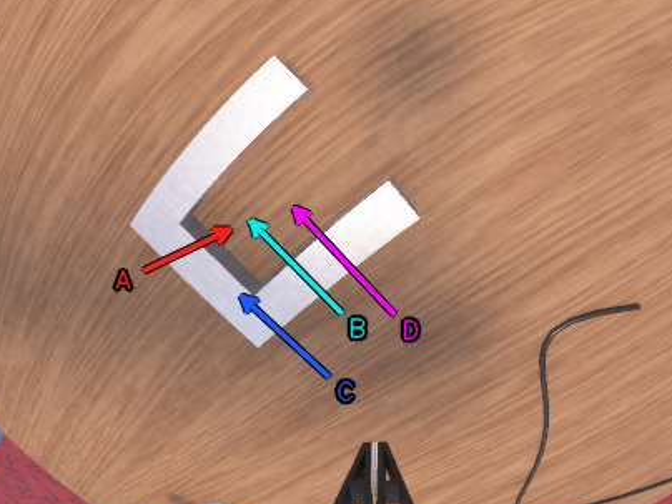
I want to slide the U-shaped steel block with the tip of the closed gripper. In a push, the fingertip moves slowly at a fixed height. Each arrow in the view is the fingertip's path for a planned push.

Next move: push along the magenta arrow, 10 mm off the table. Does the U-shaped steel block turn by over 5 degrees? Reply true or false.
true
